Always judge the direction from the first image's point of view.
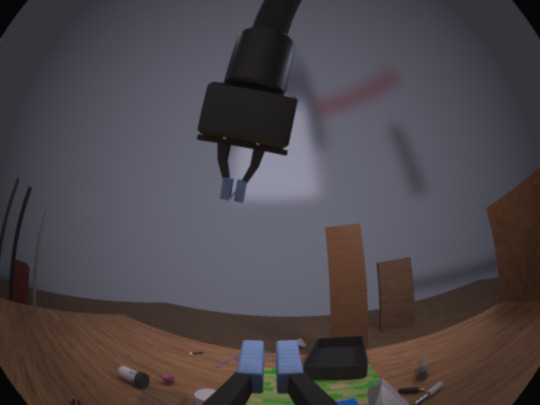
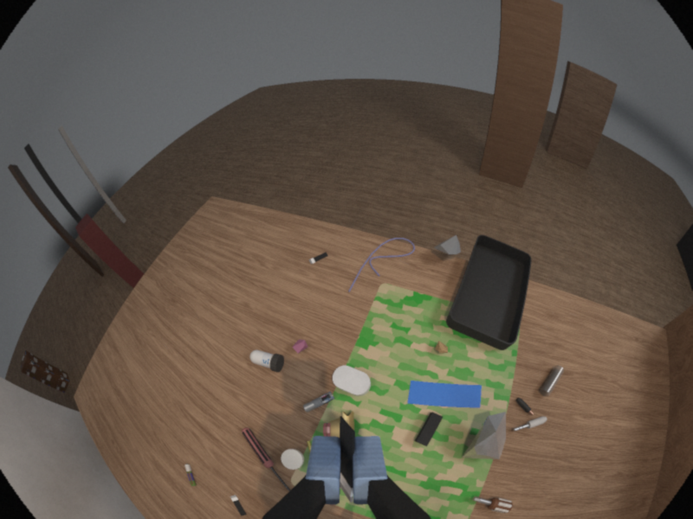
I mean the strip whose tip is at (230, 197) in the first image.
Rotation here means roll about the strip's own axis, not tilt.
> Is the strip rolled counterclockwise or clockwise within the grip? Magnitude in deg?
Clockwise, 23°
